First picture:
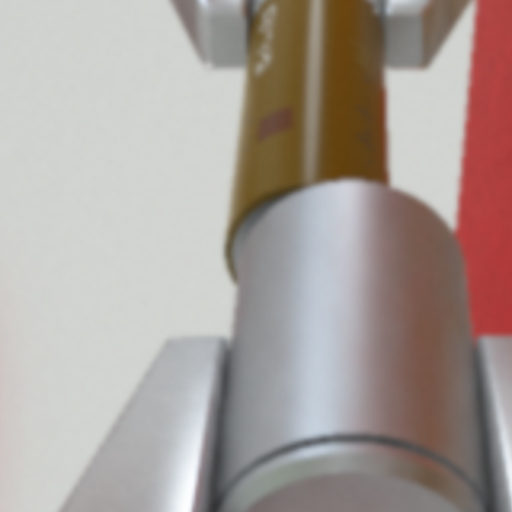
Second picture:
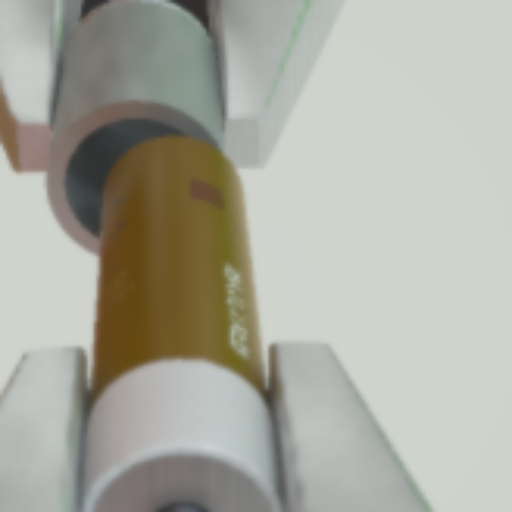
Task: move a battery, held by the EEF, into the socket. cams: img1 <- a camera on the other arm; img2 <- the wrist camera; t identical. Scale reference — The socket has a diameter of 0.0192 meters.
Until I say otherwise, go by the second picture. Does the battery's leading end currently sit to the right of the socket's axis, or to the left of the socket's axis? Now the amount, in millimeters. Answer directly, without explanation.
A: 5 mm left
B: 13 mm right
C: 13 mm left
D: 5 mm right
D

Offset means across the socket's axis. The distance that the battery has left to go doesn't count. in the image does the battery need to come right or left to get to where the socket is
left

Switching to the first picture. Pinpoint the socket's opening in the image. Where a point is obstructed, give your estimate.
x=351, y=276

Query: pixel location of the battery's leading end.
x=308, y=257

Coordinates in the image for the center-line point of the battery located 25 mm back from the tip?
x=313, y=138

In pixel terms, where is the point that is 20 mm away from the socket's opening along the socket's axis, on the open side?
x=351, y=176

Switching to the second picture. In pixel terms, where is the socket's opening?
x=137, y=185

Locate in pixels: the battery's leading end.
x=174, y=199

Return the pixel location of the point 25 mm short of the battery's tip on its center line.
x=176, y=299

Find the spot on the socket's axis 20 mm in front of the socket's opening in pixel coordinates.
x=135, y=260

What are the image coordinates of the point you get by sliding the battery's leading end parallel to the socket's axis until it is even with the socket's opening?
x=173, y=186

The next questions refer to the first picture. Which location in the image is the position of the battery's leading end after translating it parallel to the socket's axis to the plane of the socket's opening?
x=307, y=278
